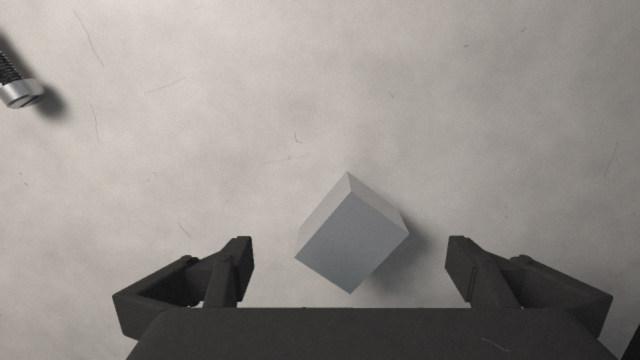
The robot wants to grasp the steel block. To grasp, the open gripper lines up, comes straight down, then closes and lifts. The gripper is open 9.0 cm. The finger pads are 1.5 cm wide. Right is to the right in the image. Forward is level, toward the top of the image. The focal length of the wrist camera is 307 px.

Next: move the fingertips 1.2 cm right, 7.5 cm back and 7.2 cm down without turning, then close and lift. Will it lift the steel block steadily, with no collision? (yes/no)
no

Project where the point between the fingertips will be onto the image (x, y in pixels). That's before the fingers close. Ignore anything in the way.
[355, 284]

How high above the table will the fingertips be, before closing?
1.9 cm
